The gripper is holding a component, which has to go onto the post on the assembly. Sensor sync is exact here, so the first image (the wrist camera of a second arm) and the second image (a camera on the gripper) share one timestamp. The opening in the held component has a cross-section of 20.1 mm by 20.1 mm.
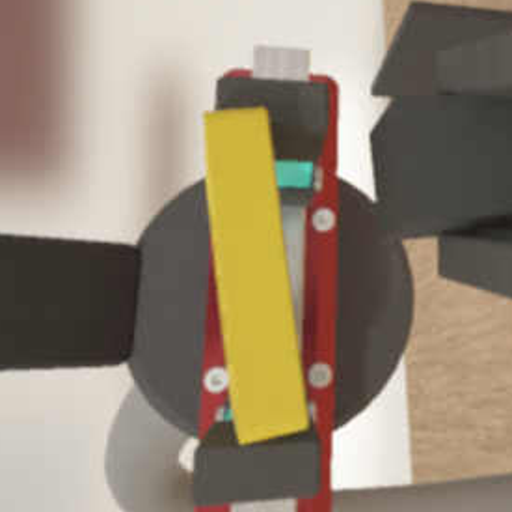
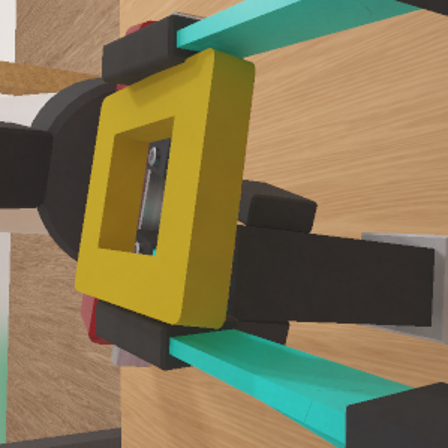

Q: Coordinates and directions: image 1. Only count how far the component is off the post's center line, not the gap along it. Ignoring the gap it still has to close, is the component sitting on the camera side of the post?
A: No
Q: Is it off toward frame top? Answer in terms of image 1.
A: No
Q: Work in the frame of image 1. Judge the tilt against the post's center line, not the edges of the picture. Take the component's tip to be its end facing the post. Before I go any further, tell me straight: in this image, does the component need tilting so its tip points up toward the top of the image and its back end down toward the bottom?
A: No
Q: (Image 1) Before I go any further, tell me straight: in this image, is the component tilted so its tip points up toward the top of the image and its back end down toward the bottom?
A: Yes
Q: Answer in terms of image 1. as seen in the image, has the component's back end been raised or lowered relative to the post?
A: it's been lowered.
